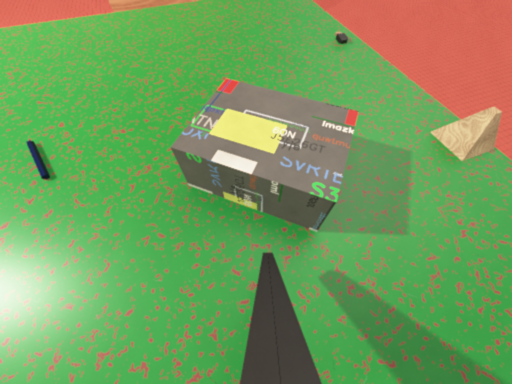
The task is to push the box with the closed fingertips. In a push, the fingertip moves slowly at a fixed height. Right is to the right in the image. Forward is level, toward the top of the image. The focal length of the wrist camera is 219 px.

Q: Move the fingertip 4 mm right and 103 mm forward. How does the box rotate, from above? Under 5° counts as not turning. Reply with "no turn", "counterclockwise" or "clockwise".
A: no turn

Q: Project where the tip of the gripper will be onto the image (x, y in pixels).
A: (268, 159)
